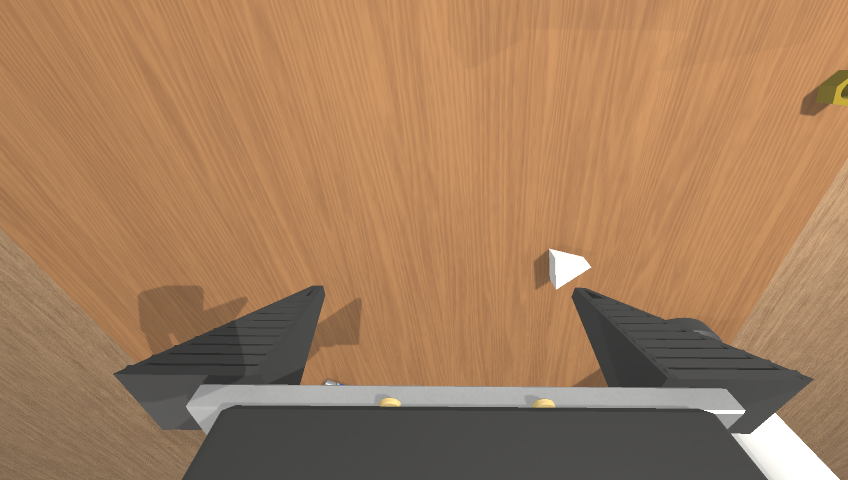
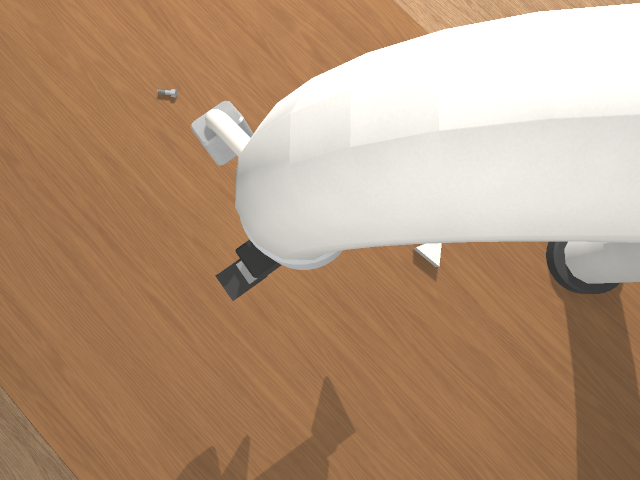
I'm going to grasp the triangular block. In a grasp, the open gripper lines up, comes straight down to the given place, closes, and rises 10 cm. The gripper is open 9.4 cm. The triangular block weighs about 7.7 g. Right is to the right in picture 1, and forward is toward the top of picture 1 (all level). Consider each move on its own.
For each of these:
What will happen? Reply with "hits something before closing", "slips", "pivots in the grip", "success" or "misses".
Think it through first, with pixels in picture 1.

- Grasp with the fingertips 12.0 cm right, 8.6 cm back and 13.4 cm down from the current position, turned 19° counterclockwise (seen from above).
Open fingertips: (514, 276) and (620, 250)
Their height above the table: 0.4 cm
Way in: clear.
The fingers overlap it by 1.2 cm from their tips.
Width at the pads: 3.0 cm
Once gripped, the pads press on it head-on.
Weight: about 7.7 g
Center of mass: (563, 266), 0.7 cm horizontally from the middle of where it's gripped
The pads can hold that.
Answer: success

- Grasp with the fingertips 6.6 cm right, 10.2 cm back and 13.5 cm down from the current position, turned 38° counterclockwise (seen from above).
Open fingertips: (462, 299) and (550, 252)
Their height above the table: 0.4 cm
Way in: a finger hits the triangular block at (555, 260).
Answer: hits something before closing
